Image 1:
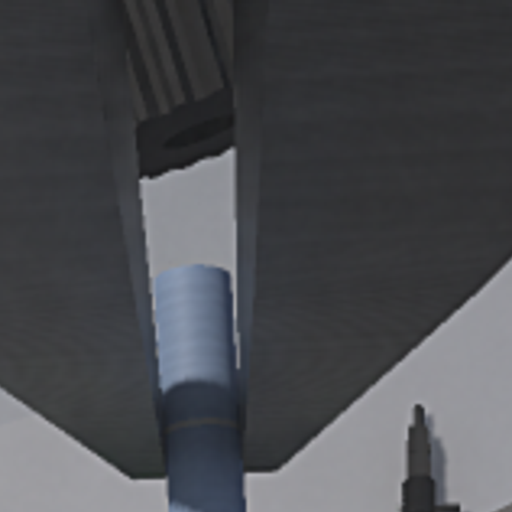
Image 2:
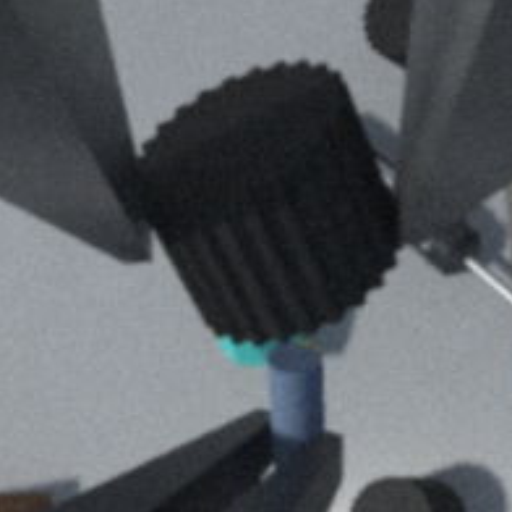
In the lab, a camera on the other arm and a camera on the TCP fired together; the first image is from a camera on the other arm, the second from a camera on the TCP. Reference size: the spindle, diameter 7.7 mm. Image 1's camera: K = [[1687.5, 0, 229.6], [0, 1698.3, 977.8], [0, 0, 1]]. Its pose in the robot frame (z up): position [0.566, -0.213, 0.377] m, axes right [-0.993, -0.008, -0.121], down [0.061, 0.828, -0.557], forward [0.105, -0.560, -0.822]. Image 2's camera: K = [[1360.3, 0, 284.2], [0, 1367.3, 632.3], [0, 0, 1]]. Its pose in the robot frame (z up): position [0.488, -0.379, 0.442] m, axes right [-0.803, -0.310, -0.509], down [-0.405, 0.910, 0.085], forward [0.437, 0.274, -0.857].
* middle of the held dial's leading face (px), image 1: [201, 132]
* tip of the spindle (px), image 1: [192, 280]
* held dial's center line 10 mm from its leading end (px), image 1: [167, 24]
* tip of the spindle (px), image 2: [294, 357]
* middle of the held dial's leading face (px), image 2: [300, 270]
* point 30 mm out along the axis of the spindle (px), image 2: [284, 148]
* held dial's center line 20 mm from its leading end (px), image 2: [237, 137]
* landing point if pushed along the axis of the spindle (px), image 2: [304, 361]
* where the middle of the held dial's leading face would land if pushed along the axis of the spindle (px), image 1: [210, 277]
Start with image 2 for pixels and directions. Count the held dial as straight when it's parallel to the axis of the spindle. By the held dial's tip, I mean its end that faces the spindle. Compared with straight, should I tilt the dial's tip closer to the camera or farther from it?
Closer to the camera.
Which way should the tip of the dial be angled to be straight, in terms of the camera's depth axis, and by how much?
Toward the camera, 3°
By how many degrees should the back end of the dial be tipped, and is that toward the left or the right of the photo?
20°, toward the right.
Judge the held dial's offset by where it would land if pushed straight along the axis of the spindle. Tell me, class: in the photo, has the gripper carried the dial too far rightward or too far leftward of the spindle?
It has carried it too far rightward.
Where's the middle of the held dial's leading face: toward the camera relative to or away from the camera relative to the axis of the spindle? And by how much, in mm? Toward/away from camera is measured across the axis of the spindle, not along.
toward, 1.3 mm
